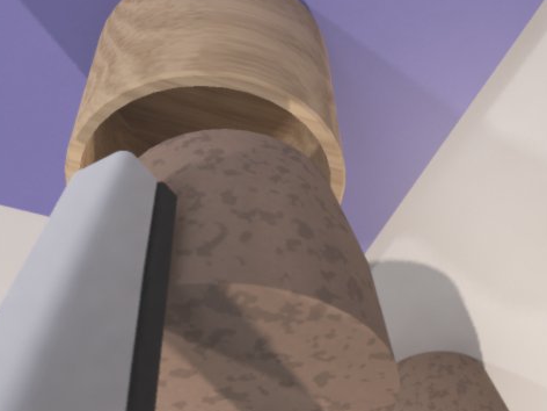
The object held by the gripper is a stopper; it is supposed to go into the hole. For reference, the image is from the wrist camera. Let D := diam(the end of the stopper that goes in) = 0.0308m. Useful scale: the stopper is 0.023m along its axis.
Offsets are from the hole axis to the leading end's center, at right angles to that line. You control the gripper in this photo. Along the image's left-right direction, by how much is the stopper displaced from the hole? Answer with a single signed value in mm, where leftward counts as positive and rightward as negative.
-2.5 mm
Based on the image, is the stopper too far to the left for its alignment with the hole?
No
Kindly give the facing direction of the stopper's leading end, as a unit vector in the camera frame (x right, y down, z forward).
[0.00, -0.64, 0.77]
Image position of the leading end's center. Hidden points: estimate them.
(225, 214)
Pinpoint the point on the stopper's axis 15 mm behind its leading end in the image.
(222, 322)
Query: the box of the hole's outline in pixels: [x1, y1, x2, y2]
[79, 86, 330, 269]
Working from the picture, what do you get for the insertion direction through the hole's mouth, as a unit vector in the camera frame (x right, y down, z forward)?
[0.00, -0.64, 0.77]
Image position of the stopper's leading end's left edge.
(115, 209)
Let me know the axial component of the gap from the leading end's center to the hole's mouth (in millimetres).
7.5
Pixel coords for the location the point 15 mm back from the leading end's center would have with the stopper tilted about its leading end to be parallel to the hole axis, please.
(222, 322)
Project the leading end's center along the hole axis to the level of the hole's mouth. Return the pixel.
(226, 170)
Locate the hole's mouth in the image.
(205, 188)
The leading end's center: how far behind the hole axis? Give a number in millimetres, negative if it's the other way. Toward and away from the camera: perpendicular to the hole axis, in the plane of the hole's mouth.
-3.1
